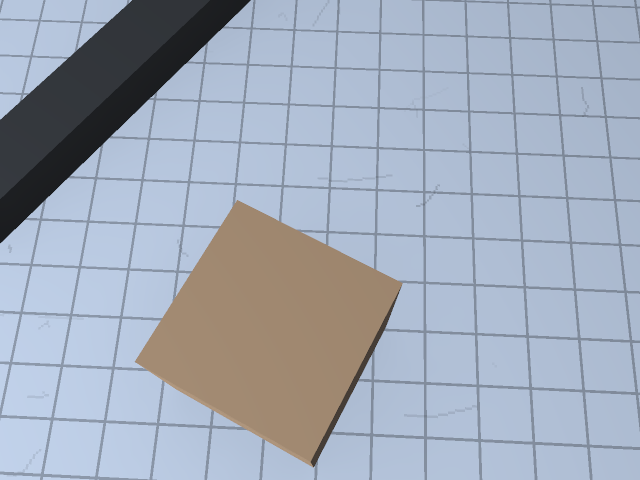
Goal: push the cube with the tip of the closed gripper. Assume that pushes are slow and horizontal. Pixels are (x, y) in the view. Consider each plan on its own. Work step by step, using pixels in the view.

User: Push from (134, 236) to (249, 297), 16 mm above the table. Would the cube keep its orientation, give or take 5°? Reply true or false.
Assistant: Center of mass: (277, 341)
Looking along the push, its line passes 9 mm left of the center of mass.
Pushing on the left turns it clockwise.
Answer: false

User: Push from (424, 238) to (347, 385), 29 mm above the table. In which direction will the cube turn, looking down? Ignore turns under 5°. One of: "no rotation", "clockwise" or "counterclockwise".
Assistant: Center of mass: (277, 341)
Looking along the push, its line passes 23 mm left of the center of mass.
Pushing on the left turns it clockwise.
Answer: clockwise

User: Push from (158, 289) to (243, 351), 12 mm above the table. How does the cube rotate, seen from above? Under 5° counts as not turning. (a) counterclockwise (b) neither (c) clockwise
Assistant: Center of mass: (277, 341)
Looking along the push, its line passes 7 mm right of the center of mass.
Pushing on the right turns it counterclockwise.
Answer: a
